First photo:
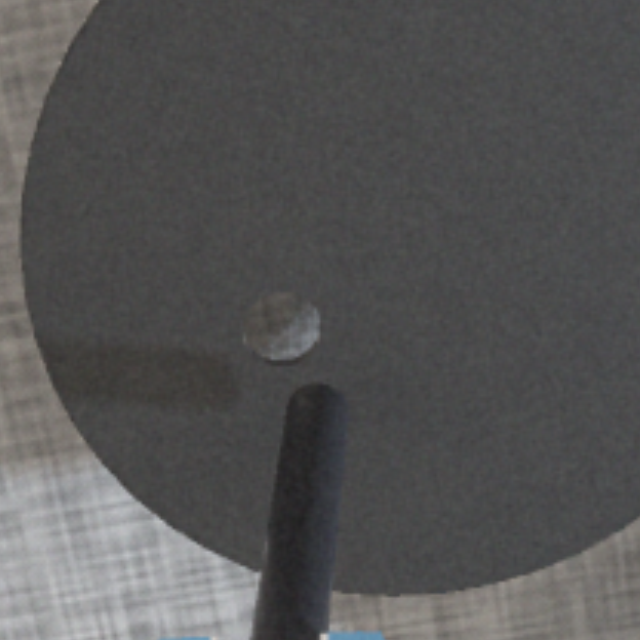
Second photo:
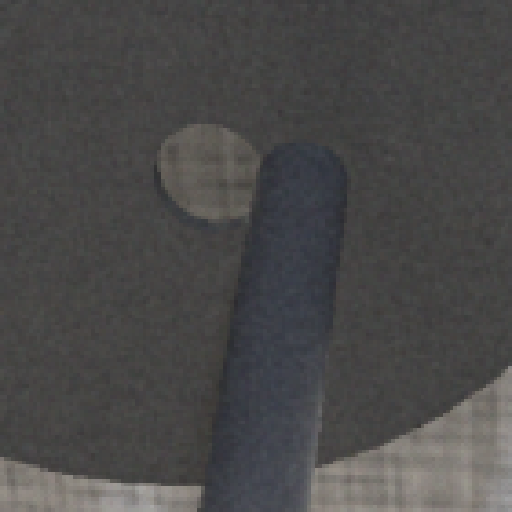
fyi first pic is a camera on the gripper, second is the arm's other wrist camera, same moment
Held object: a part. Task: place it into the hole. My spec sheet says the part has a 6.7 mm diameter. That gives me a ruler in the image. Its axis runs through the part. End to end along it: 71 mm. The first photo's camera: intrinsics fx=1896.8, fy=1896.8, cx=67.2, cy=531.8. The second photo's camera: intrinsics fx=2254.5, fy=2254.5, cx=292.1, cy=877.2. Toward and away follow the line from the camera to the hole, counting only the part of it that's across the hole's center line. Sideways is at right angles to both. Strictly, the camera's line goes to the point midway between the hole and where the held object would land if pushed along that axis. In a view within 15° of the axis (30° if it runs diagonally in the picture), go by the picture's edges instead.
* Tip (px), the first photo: (317,411)
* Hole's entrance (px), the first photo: (282,329)
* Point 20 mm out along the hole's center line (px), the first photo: (292,395)
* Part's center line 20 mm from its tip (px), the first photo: (306,501)
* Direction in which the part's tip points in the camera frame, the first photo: [0.17, -0.50, 0.85]
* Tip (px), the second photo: (302,183)
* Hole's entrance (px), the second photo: (209,179)
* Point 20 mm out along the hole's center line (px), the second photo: (154,305)
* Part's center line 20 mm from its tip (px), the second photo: (277,351)
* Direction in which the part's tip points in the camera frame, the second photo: [0.08, -0.75, 0.65]
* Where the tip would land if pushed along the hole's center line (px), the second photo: (313,151)
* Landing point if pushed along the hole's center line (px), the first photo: (314,393)
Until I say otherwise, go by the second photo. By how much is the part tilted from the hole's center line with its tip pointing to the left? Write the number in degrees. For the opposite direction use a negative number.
7
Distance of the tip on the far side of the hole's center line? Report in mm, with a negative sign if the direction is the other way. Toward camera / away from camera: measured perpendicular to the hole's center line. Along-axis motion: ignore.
-5.3
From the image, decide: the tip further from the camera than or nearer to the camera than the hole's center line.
Nearer
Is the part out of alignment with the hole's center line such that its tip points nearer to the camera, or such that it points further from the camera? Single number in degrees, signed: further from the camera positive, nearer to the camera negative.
-6
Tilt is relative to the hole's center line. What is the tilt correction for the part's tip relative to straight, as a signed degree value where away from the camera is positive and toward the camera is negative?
+6°
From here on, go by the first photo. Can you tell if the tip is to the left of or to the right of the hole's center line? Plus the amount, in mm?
2.3 mm right
